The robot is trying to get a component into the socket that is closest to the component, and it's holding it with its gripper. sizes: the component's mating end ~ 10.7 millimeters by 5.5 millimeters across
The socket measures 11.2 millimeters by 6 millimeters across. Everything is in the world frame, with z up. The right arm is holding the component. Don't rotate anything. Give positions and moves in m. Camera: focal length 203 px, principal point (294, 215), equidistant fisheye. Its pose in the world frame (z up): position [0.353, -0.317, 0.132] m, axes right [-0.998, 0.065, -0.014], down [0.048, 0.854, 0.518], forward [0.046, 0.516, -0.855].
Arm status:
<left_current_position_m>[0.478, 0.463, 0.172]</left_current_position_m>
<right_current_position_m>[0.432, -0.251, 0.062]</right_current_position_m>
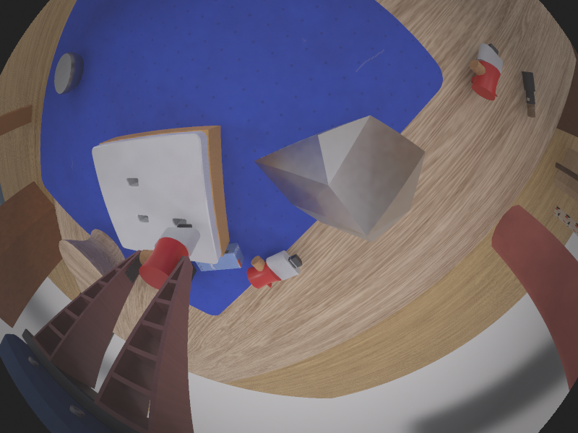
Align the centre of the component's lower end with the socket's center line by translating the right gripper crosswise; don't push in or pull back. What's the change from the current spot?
[0.004, -0.003, 0.000]
